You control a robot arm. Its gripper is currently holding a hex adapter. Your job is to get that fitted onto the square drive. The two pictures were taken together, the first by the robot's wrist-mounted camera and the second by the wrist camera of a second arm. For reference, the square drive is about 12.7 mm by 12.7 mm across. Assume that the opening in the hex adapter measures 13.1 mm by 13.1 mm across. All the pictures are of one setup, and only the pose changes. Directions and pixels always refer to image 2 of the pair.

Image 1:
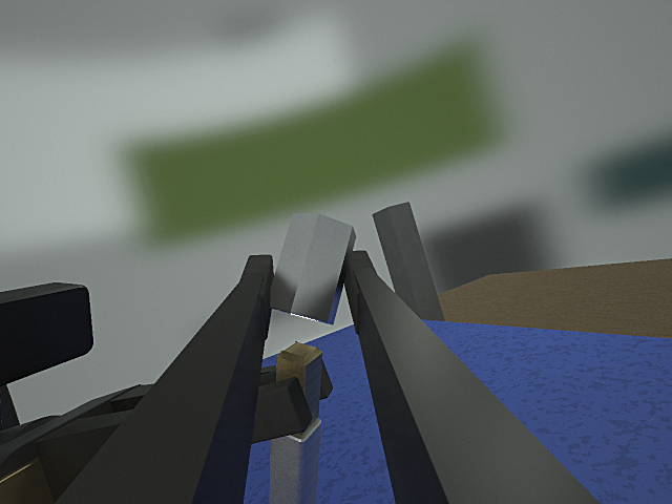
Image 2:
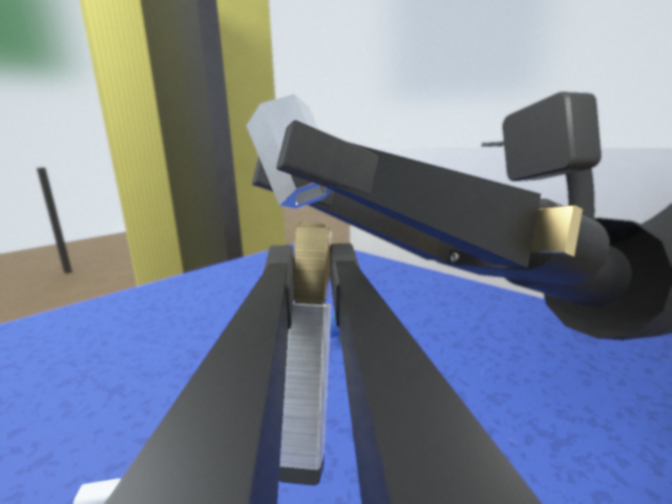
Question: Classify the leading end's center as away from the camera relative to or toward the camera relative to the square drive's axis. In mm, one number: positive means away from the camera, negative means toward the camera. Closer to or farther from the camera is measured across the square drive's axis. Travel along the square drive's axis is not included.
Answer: -1

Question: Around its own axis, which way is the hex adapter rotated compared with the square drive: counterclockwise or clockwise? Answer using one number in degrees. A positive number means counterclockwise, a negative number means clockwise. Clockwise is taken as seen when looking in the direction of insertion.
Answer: 14
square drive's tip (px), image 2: [314, 225]
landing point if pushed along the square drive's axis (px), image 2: [310, 224]

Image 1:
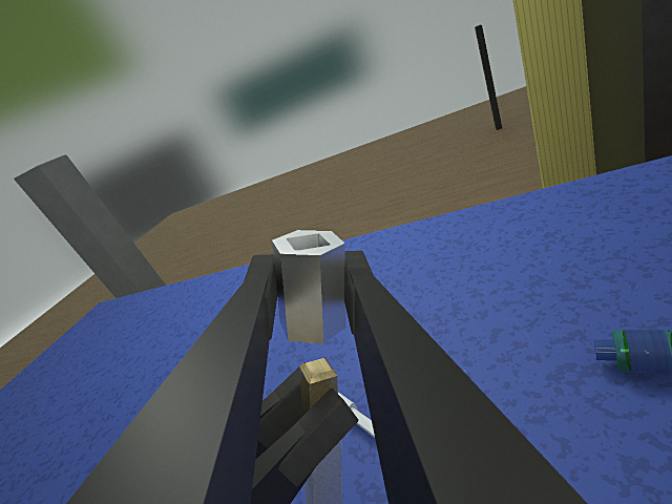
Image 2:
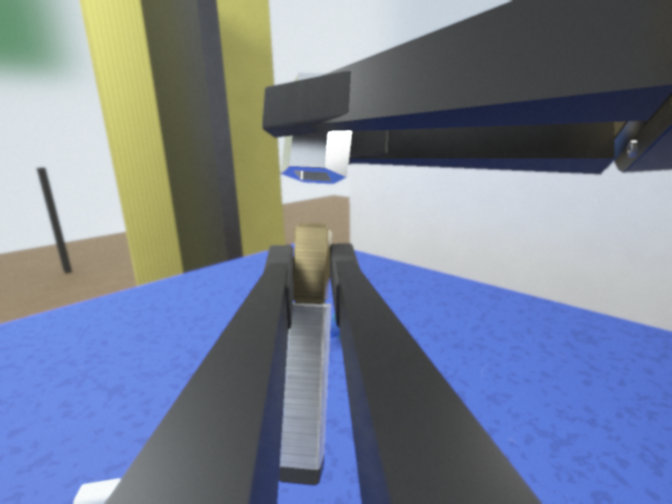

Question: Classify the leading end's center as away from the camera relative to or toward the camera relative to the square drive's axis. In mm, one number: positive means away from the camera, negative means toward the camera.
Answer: -1

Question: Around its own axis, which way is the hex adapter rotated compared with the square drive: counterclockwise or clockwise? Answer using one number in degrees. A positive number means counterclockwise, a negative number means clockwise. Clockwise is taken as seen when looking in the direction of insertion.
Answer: -2
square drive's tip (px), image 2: [314, 225]
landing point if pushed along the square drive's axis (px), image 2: [310, 224]
